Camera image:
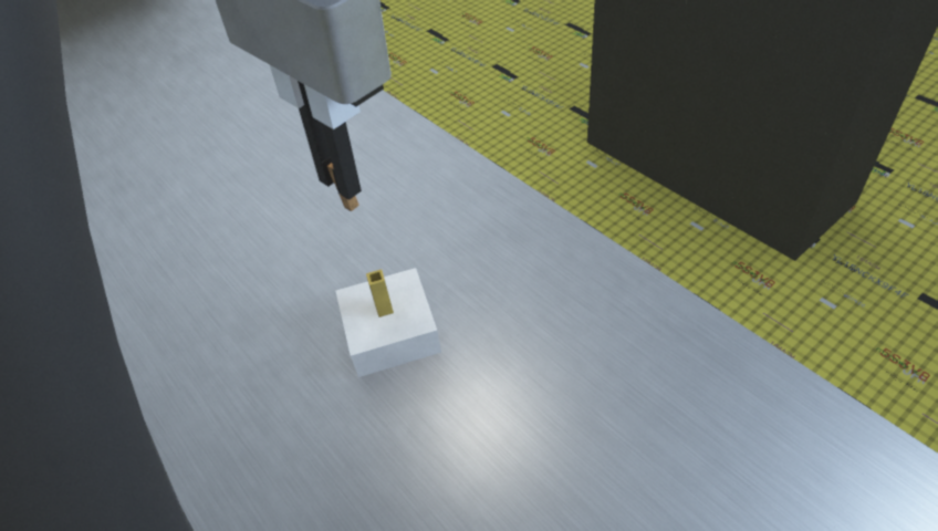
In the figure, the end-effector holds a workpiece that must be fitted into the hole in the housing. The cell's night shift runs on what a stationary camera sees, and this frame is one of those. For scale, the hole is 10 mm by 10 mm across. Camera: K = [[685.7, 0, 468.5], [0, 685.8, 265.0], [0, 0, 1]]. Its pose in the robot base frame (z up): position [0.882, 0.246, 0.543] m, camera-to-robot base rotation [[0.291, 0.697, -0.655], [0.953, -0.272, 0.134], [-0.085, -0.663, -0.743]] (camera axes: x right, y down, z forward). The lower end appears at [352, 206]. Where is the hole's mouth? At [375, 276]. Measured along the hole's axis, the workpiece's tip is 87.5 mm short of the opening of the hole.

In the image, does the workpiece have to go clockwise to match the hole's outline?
Yes.
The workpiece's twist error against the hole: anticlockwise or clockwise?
The twist error is anticlockwise.
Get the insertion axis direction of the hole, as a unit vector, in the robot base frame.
[0.00, 0.00, -1.00]
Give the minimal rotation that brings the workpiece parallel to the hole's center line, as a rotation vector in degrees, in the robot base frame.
[-5, 4, 0]
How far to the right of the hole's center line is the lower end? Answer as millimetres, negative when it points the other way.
-2
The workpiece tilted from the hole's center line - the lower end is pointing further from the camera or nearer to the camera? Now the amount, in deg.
Can't tell exactly from this view: somewhere between 13° nearer and 23° further. A closer look or another angle would help.
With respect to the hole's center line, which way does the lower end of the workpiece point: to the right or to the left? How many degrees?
Unclear from this view: probably between 1° right and 33° right. I'd look again from closer, or from another side.
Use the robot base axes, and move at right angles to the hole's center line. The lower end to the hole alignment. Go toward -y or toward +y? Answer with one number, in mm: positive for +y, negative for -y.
2
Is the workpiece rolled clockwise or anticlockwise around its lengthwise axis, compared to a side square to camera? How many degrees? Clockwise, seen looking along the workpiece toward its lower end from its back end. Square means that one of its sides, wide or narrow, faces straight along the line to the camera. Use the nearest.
Can't tell exactly from this view: probably between 0° and 33° anticlockwise. A closer look or another angle would help.
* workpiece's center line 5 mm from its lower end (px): [350, 202]
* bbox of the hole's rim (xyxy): [368, 271, 381, 282]
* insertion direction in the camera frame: [0.09, 0.66, 0.74]
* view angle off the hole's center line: 43°
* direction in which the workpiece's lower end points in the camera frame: [0.18, 0.68, 0.71]
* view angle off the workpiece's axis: 53°
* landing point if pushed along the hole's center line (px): [372, 277]
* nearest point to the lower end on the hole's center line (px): [355, 206]
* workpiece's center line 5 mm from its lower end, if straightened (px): [350, 202]
